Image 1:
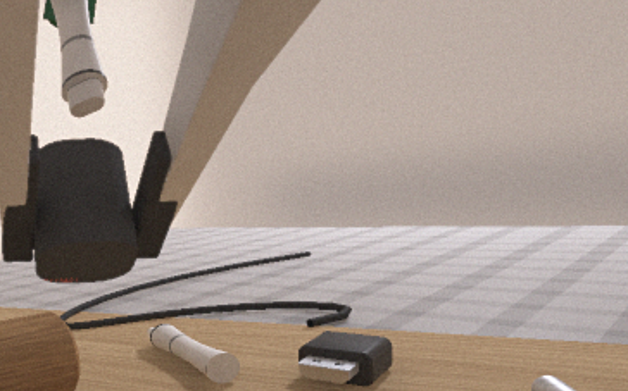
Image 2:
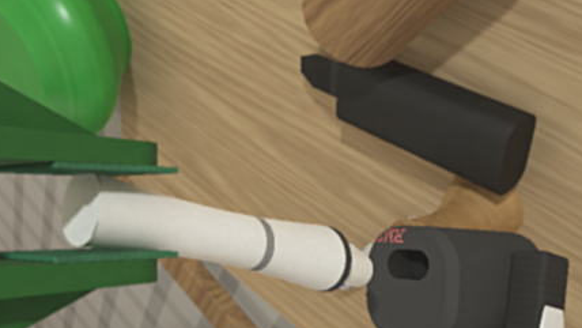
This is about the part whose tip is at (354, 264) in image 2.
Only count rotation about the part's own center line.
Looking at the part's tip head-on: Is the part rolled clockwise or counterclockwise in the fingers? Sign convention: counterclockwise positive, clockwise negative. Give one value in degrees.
29
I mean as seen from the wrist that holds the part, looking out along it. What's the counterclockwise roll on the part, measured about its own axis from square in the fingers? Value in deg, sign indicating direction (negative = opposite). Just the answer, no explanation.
-29
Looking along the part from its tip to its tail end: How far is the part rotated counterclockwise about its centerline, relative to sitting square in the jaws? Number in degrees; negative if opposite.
29
